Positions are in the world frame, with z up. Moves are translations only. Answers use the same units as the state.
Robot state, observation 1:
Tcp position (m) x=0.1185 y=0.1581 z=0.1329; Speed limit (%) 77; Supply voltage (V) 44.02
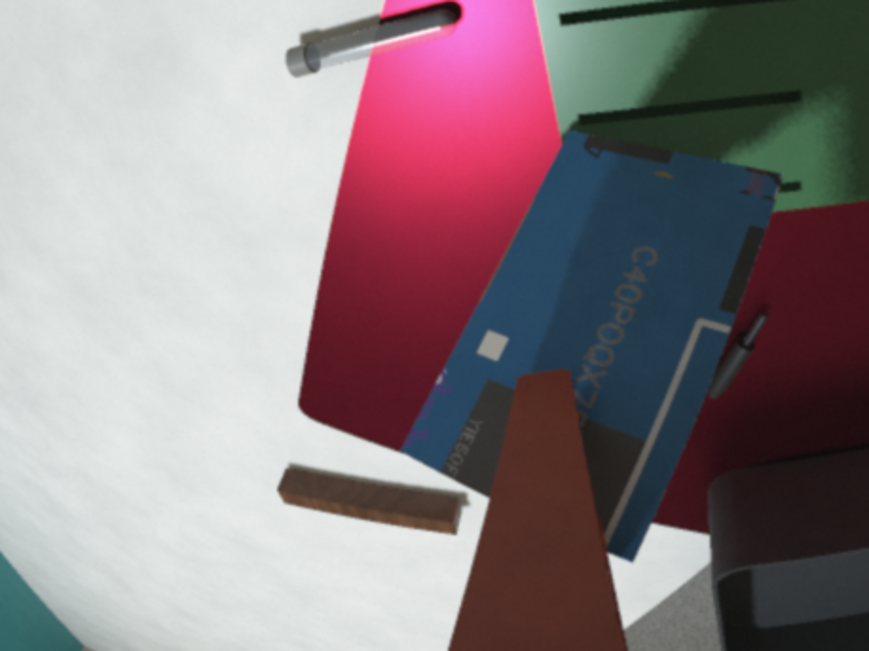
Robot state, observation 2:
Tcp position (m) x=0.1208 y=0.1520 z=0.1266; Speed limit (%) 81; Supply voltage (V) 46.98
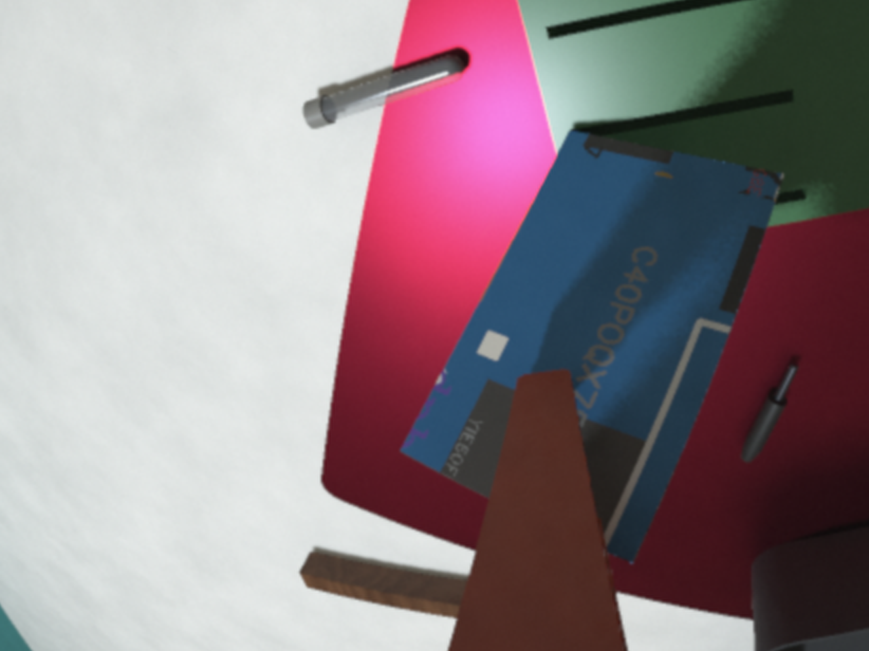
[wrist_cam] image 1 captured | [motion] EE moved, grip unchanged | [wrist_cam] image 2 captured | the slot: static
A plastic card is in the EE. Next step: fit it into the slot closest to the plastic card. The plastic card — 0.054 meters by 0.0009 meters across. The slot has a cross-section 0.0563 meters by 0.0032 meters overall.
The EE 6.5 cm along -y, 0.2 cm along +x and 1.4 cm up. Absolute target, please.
x=0.1228 y=0.0870 z=0.1406
